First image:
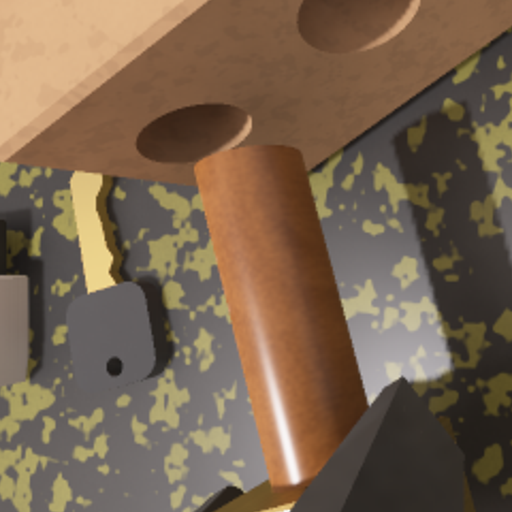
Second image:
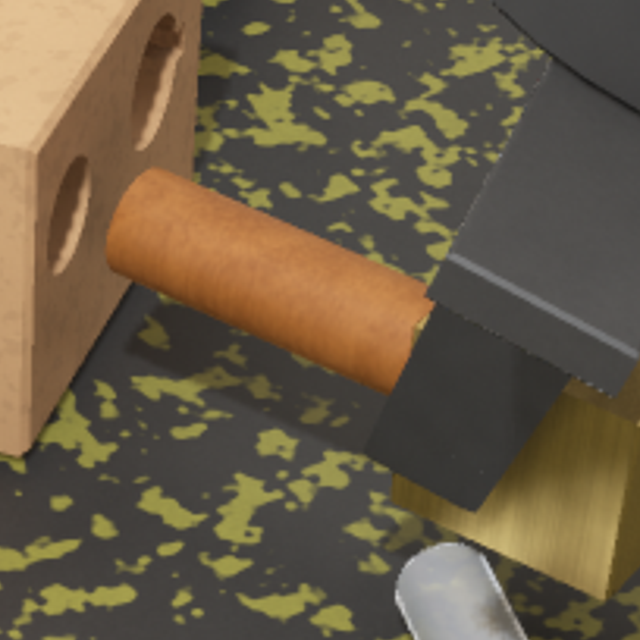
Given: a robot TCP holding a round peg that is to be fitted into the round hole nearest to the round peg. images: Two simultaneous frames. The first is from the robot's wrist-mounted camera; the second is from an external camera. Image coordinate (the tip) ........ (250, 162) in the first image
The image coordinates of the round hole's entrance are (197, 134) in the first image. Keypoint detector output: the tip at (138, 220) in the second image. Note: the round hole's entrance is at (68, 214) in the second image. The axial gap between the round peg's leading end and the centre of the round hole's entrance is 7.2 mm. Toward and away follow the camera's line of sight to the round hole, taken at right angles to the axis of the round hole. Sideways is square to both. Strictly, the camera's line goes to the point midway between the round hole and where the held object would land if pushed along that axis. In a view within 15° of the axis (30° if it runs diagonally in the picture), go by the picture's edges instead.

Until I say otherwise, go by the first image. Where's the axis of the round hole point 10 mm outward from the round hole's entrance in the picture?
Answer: (227, 193)
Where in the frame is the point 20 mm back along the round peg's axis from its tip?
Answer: (285, 297)
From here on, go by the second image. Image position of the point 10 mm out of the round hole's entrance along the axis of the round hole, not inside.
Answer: (148, 233)
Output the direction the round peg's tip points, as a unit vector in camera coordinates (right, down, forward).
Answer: [-0.81, -0.41, 0.42]
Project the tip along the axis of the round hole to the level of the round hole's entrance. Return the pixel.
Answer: (80, 207)
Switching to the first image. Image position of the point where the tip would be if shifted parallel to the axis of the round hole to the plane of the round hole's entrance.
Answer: (229, 121)
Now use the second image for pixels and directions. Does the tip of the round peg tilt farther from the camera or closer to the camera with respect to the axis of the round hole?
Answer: Farther
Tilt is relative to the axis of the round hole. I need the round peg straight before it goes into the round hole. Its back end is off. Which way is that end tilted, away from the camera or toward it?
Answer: Toward the camera.
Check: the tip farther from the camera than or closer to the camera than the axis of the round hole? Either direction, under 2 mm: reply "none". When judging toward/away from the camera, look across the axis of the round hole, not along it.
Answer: Farther
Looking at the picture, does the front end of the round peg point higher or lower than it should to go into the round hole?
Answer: higher
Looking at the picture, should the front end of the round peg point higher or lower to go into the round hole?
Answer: lower
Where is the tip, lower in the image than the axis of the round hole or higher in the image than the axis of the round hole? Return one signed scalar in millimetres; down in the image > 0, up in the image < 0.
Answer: -1.2
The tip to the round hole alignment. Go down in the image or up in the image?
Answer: Down
